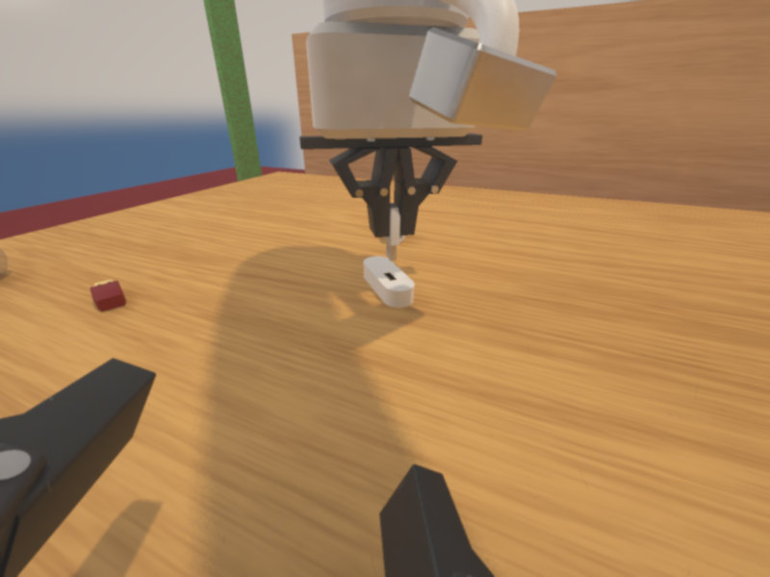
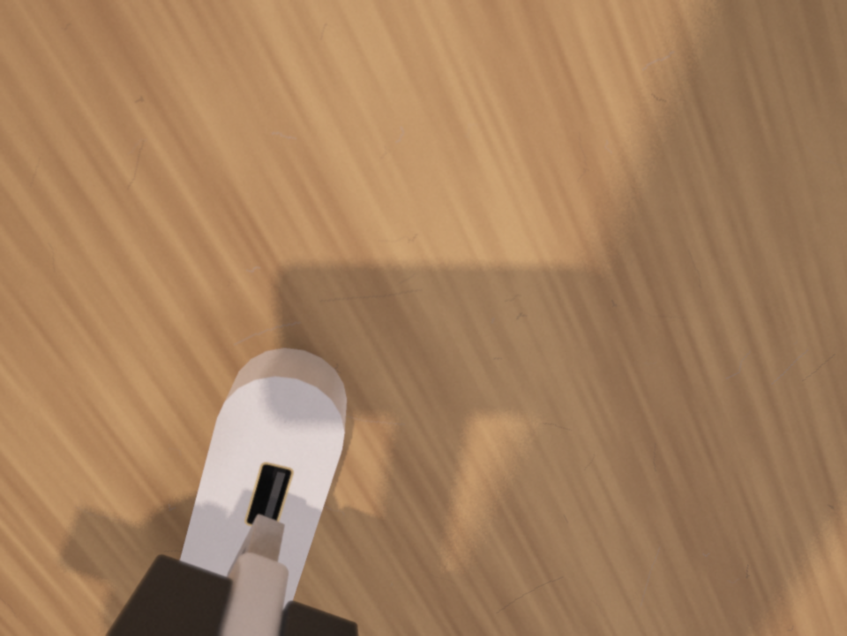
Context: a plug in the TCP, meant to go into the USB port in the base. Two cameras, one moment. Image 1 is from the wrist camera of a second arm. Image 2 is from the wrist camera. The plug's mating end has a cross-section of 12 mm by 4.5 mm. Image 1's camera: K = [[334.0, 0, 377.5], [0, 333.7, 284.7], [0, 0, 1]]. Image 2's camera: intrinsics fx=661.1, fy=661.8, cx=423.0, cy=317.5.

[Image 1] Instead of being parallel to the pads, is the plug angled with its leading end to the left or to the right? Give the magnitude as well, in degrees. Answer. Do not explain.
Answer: 0.0°
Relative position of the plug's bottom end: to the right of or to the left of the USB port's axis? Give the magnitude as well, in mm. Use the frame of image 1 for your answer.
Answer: 0 mm
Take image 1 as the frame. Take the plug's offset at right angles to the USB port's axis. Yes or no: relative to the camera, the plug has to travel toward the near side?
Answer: No
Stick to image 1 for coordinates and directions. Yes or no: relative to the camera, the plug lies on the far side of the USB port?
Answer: No
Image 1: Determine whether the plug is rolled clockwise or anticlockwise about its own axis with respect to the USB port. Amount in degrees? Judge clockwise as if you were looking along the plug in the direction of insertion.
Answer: 9.4° clockwise
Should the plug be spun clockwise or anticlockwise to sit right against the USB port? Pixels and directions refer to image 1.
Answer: anticlockwise
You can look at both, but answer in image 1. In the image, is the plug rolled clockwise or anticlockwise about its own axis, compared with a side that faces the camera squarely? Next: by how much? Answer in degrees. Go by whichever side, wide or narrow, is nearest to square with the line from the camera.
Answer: Can't tell exactly from this view: probably between 4.0° clockwise and 24.0° anticlockwise. I'd look again from closer, or from another side.
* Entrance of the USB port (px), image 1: (390, 276)
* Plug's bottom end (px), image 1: (391, 257)
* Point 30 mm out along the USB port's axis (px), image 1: (390, 237)
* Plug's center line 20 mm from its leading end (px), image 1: (391, 230)
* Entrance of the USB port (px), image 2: (268, 496)
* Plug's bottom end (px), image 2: (256, 548)
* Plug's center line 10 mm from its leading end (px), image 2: (244, 594)
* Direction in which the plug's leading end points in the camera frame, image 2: [-0.08, -0.32, 0.94]
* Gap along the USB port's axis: 15 mm
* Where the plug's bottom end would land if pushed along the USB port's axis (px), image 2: (270, 491)
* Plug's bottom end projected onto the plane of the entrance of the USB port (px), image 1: (390, 277)
